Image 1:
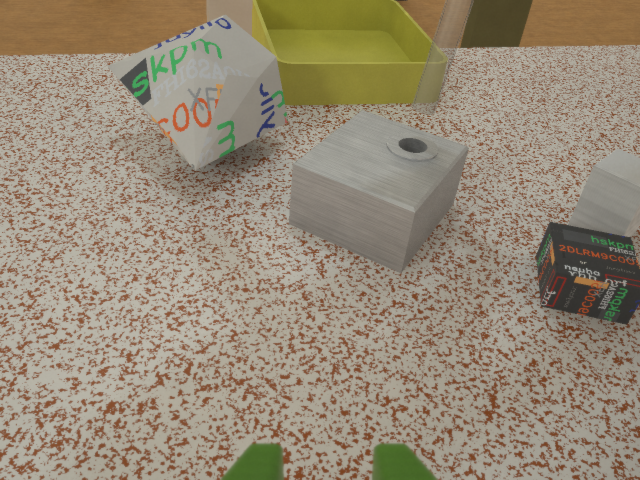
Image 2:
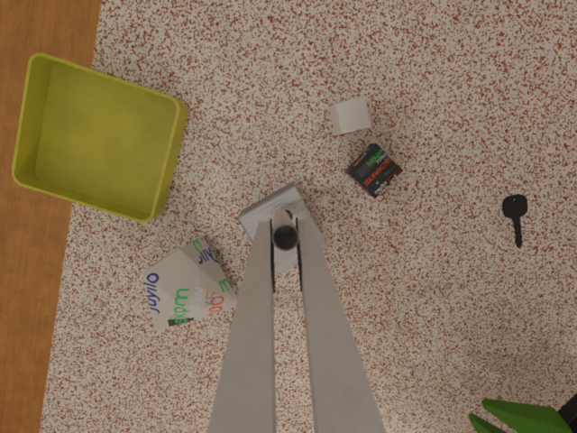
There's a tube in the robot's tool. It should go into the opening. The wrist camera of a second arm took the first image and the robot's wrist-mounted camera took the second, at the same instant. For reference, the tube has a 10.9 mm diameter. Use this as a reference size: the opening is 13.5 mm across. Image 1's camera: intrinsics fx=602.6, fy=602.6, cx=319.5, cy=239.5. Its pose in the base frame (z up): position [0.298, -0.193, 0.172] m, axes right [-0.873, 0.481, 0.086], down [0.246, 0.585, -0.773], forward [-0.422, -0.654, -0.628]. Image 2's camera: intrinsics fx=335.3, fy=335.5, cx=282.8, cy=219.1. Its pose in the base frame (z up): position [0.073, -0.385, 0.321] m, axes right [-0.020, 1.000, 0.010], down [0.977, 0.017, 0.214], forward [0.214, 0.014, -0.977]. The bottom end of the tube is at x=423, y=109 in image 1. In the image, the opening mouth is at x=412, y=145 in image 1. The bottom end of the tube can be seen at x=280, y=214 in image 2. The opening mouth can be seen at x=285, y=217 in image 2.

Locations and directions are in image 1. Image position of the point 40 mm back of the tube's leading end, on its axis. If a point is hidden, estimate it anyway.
x=453, y=20

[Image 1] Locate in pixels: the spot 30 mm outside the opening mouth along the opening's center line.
x=425, y=84

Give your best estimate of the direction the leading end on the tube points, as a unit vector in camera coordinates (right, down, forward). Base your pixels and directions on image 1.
[-0.21, 0.79, 0.57]

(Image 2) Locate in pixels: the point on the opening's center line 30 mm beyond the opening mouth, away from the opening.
x=285, y=225

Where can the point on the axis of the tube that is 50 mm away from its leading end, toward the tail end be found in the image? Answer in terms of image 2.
x=281, y=219

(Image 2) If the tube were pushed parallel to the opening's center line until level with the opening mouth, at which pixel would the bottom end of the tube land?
x=280, y=211

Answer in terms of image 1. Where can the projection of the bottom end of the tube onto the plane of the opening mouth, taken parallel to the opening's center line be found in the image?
x=416, y=139

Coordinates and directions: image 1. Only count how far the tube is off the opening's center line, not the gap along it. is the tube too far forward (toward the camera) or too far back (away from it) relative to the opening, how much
too far back, 6.6 mm

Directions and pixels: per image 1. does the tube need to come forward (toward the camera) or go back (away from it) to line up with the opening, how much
forward, 6.6 mm

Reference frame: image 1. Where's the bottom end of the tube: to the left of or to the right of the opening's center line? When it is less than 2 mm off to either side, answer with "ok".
ok

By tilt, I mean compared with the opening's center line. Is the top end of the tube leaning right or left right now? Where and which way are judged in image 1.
Right

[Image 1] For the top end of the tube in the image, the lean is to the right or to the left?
right

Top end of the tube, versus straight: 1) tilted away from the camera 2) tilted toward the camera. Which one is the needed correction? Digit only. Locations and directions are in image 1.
2

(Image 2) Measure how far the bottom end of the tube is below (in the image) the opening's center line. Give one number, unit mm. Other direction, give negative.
-5.4

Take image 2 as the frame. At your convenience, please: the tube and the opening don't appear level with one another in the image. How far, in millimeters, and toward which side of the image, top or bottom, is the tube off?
Toward the top, 5.4 mm
